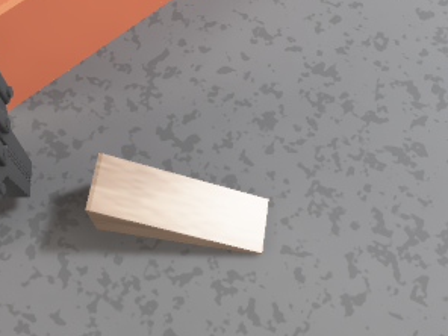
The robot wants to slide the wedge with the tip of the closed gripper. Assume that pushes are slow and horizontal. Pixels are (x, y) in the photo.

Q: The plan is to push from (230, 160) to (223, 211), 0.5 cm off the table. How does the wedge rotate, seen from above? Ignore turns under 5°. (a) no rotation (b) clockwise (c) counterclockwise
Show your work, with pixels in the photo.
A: In the photo, it goes mostly down.
The center of mass is at (160, 205).
The push's line passes right of the center of mass.
Pushing down, right of the center of mass, turns it clockwise.
Answer: b
